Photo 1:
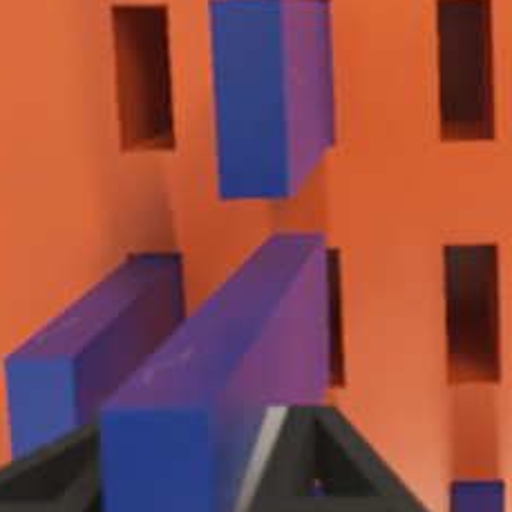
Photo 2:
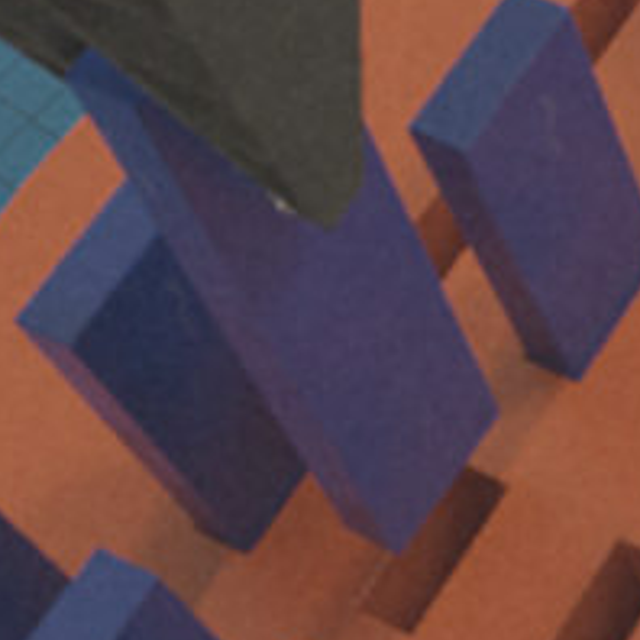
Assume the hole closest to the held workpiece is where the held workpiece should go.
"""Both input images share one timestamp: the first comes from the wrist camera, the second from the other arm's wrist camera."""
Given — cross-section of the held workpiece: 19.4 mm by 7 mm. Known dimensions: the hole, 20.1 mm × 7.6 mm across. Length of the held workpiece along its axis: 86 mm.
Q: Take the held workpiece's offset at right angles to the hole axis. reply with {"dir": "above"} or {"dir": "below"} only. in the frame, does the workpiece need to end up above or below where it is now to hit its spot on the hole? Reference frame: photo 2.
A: {"dir": "below"}
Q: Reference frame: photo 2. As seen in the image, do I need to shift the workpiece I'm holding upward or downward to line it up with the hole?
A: downward
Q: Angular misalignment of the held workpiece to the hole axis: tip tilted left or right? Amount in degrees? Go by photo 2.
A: 2 degrees left
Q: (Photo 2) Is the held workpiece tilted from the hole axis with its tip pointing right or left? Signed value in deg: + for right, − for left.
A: -2
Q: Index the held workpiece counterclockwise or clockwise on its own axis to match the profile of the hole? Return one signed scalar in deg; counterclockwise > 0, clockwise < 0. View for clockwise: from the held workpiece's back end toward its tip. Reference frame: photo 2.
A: 1
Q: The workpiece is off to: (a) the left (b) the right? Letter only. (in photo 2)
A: b
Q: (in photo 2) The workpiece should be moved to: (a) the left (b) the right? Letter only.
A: a
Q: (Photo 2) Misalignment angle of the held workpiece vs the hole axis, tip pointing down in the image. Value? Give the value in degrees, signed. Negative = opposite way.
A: 2
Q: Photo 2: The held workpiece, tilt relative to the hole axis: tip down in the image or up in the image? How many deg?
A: 2 degrees down
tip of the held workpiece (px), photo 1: (301, 305)
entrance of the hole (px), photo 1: (315, 319)
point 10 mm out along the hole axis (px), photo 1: (308, 338)
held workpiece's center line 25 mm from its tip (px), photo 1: (278, 347)
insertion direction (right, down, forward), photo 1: [0.00, -0.13, 0.99]
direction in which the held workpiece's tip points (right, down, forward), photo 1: [0.00, -0.08, 1.00]
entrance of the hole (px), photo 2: (432, 546)
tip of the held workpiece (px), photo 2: (425, 471)
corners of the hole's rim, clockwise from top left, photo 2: (454, 459), (510, 486), (410, 636), (353, 608)
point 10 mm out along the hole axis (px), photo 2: (408, 511)
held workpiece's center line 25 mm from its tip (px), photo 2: (366, 362)
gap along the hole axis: 10.8 mm
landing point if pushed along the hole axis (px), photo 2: (451, 510)
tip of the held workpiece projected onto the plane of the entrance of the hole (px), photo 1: (309, 287)
